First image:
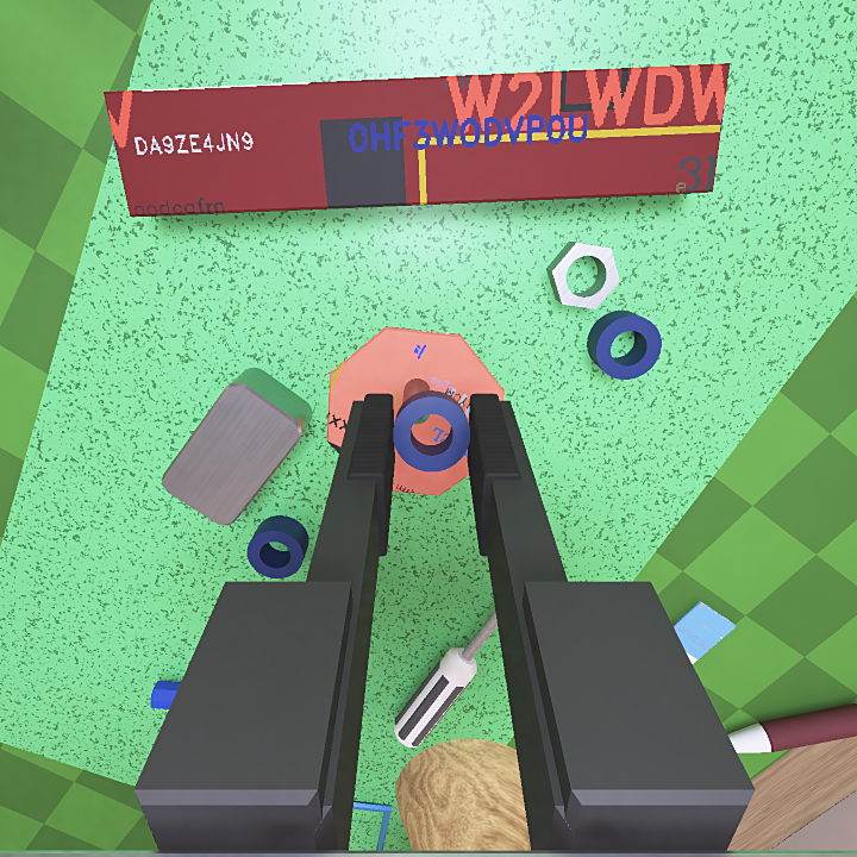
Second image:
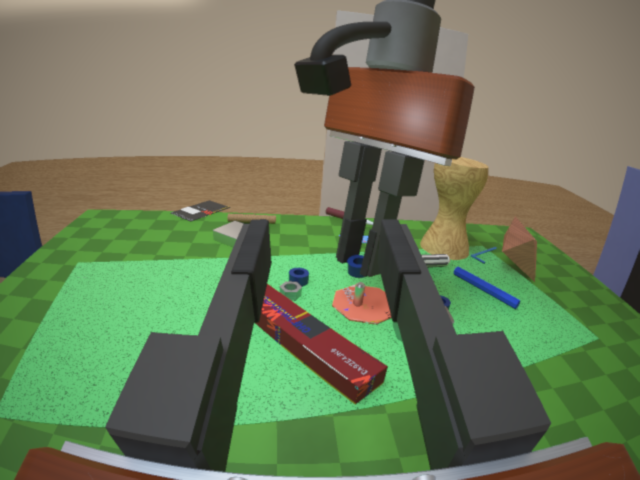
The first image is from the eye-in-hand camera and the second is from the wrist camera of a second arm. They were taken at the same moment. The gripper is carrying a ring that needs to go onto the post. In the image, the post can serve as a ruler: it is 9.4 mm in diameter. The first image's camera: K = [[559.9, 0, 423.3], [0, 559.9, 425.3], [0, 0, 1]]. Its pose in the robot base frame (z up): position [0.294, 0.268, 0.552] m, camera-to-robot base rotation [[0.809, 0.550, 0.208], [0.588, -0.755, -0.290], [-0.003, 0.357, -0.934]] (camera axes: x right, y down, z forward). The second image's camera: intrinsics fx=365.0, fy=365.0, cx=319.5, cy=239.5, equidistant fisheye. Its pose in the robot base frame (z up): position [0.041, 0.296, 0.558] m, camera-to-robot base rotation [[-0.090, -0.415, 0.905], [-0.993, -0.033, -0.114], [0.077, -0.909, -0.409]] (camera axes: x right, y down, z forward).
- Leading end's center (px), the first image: (430, 425)
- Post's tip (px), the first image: (416, 412)
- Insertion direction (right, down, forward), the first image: [0.00, -0.36, 0.93]
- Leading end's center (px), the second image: (359, 271)
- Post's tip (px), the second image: (360, 283)
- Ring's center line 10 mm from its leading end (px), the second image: (359, 262)
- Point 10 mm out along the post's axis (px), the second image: (362, 274)
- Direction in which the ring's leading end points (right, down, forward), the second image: [0.04, 0.87, 0.49]
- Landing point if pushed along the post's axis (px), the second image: (357, 281)
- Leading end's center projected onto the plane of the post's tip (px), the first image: (430, 414)

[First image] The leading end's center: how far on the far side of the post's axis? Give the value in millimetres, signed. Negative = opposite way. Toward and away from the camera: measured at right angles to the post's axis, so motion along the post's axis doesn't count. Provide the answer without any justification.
+0.5

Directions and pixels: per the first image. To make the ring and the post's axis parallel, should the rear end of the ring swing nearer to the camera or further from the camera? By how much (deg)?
8.5° further

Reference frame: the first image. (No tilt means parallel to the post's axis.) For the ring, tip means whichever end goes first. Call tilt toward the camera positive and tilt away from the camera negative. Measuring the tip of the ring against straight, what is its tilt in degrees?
-8.5°

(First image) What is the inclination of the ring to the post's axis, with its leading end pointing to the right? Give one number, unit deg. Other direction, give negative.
-0.5
